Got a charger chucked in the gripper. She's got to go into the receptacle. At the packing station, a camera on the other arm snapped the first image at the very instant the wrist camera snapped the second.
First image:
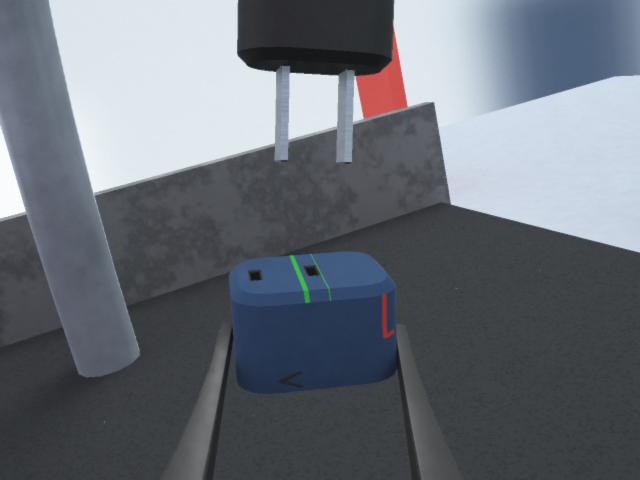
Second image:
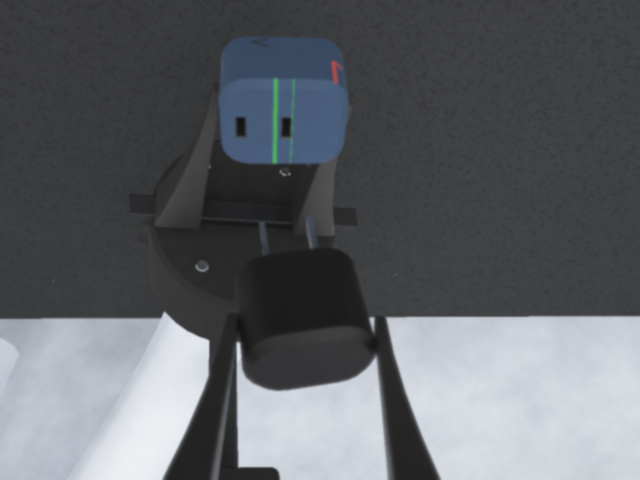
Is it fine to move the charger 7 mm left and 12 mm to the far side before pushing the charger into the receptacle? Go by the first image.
Not yet. Tilt the charger's rear end 4 degrees left and 9 degrees to the near side, pivoting on its tip. Turn it 5 degrees clockwise, as seen from its rear end. Then make that move, and slide it straight in.
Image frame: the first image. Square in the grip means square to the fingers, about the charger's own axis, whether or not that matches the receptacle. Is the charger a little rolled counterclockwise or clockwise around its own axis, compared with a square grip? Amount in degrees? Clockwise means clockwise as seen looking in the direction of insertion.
4 degrees counterclockwise
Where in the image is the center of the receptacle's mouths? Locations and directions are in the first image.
(283, 272)
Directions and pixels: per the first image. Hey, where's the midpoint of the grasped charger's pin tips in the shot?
(312, 163)
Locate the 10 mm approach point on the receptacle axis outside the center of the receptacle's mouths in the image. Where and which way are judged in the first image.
(281, 229)
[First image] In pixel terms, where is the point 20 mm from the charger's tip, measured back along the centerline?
(315, 59)
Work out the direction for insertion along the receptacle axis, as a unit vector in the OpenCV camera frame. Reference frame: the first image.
[0.04, 0.97, 0.25]
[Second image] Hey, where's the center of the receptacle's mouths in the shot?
(263, 128)
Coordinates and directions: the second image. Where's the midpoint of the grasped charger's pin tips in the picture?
(285, 226)
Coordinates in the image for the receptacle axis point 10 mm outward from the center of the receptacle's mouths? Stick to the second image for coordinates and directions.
(263, 152)
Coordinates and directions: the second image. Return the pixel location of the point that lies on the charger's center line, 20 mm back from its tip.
(295, 277)
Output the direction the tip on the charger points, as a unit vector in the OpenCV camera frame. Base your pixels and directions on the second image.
[-0.15, -0.65, 0.74]
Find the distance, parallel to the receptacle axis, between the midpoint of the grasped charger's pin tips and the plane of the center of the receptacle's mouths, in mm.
26 mm
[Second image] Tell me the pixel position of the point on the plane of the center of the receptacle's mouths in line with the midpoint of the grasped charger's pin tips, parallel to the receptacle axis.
(283, 161)
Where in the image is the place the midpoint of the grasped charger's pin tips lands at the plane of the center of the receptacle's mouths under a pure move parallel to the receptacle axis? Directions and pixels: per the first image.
(317, 288)
